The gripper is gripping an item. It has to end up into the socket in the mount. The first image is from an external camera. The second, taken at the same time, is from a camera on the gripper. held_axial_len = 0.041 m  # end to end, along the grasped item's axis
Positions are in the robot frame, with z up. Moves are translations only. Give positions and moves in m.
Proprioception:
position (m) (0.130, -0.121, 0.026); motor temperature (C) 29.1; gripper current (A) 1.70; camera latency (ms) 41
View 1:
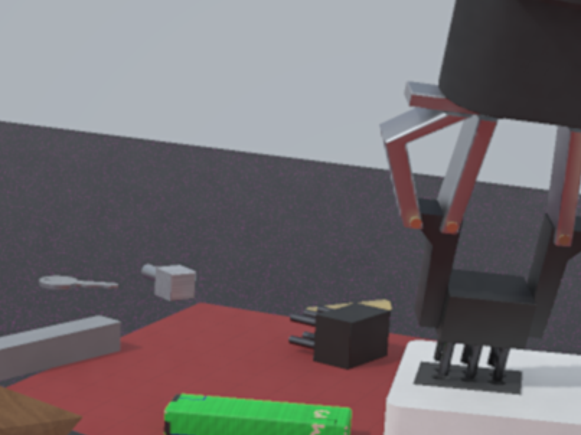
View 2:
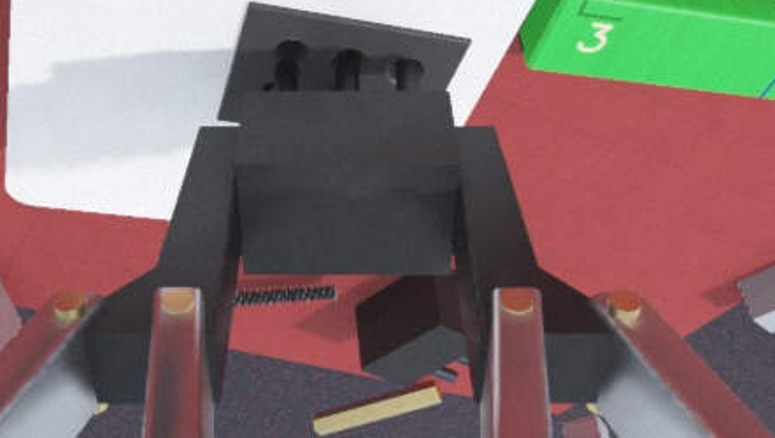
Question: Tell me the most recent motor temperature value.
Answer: 29.1 C
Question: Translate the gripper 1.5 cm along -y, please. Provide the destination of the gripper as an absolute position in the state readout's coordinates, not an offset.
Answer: (0.130, -0.136, 0.026)
